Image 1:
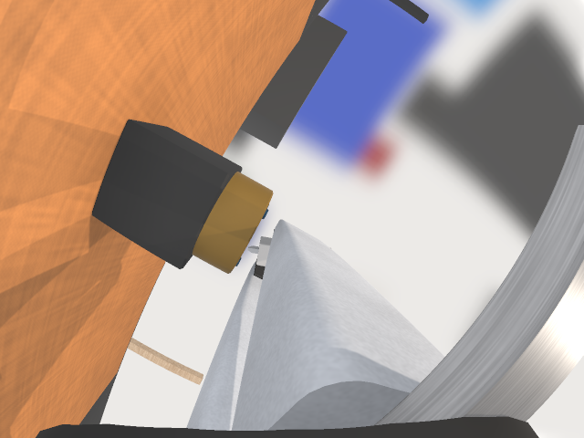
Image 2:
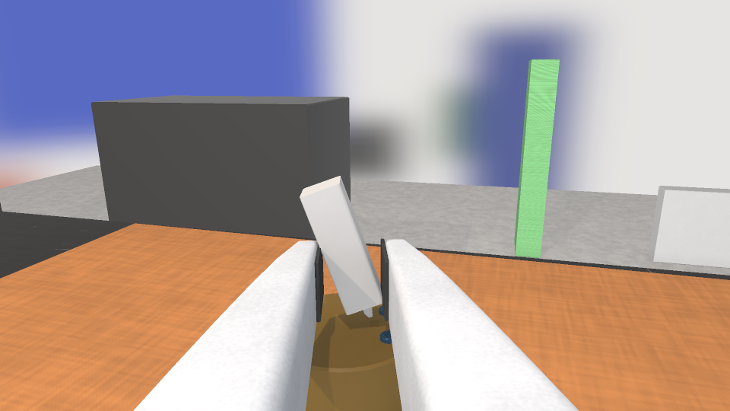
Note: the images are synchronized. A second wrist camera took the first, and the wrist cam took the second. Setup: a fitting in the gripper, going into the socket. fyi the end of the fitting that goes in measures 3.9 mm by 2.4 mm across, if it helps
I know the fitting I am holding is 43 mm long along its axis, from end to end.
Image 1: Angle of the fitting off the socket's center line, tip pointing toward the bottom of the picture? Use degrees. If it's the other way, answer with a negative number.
18

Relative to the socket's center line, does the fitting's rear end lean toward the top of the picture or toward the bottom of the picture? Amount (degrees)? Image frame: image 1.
Up, 18 degrees

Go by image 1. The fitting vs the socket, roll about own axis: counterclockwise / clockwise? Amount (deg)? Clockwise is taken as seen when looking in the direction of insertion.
Hard to tell from this view: somewhere between 18 degrees clockwise and 16 degrees counterclockwise. A closer look or another angle would help.

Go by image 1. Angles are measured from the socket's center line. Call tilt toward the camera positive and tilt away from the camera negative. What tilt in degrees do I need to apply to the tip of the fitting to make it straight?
+6°

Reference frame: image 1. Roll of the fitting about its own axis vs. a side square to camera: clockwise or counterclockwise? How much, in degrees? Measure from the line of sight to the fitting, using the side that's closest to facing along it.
Can't tell exactly from this view: somewhere between 5 degrees clockwise and 56 degrees counterclockwise. A closer look or another angle would help.

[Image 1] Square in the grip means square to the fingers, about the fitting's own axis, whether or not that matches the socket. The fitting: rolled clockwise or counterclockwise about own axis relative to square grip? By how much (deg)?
Unclear from this view: probably between 24 degrees clockwise and 9 degrees counterclockwise. I'd look again from closer, or from another side.
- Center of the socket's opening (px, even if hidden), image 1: [242, 247]
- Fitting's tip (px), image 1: [248, 248]
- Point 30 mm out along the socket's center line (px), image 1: [293, 274]
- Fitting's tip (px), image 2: [370, 315]
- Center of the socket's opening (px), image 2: [374, 323]
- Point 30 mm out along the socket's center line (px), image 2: [374, 231]
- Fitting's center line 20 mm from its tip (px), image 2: [348, 258]
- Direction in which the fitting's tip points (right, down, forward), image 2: [0.33, 0.91, 0.24]
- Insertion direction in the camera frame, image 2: [0.01, 0.96, 0.27]
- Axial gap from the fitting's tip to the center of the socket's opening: 2.7 mm
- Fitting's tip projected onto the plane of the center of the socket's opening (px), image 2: [370, 323]
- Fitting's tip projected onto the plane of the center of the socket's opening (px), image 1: [243, 245]

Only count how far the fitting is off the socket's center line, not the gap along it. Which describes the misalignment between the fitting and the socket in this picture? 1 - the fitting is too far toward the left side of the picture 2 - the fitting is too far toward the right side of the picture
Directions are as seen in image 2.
1

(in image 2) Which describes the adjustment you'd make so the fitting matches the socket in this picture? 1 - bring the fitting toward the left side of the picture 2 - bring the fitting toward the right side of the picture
2

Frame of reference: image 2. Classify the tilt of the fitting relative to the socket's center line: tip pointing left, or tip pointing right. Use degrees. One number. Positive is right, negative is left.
19

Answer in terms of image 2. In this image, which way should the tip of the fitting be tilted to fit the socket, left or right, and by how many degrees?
Left, 19 degrees
